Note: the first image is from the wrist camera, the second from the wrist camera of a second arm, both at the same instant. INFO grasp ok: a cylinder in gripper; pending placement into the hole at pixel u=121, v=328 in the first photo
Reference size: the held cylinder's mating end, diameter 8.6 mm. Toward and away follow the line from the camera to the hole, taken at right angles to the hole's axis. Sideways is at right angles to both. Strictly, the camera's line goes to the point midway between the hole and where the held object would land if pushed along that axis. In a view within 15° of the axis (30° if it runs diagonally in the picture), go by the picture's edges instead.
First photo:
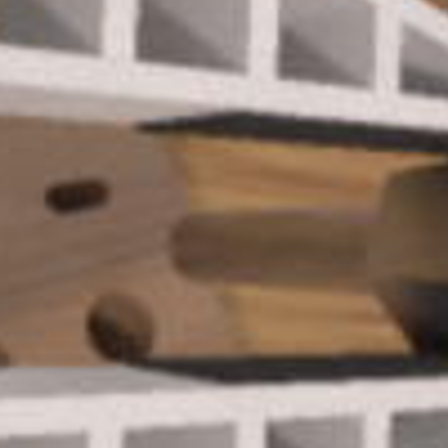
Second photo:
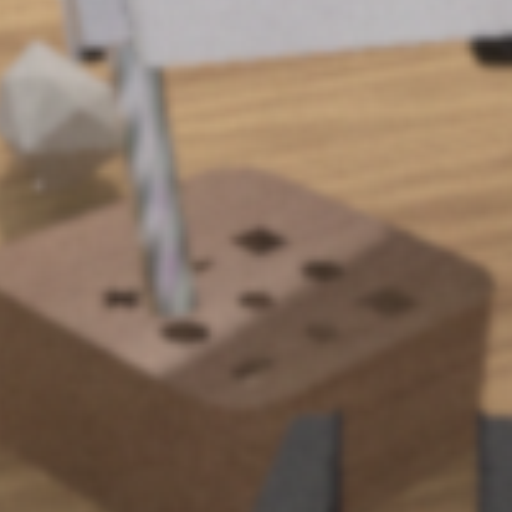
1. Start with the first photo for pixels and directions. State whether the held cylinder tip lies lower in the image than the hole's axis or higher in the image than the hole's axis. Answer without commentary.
Higher
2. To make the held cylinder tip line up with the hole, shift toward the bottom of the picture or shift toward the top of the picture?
Down
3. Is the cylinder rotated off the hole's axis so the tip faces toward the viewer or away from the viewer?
Away
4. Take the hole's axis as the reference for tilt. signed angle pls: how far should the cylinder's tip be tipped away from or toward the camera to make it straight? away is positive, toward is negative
-9°
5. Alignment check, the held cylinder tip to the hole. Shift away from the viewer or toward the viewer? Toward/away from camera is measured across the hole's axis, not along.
Toward
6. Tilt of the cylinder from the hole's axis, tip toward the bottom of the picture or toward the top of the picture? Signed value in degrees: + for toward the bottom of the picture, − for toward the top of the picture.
-16
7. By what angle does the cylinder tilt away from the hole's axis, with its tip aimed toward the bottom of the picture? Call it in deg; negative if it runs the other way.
-16
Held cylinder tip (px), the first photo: [201, 246]
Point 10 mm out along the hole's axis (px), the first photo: [160, 306]
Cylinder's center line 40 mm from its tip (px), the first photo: [412, 252]
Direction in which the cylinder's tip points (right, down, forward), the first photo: [-0.60, 0.00, 0.80]
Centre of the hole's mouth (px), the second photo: [184, 332]
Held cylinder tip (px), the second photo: [173, 310]
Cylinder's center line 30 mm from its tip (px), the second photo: [145, 130]
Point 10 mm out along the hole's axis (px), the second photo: [184, 281]
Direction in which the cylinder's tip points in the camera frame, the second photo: [0.11, 0.94, 0.32]
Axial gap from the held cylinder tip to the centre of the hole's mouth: 9.5 mm
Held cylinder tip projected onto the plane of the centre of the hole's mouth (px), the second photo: [173, 359]
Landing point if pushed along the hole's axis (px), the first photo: [163, 269]
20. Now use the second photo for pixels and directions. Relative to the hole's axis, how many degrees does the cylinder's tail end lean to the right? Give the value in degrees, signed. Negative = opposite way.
-9
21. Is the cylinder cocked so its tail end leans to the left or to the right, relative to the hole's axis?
Left
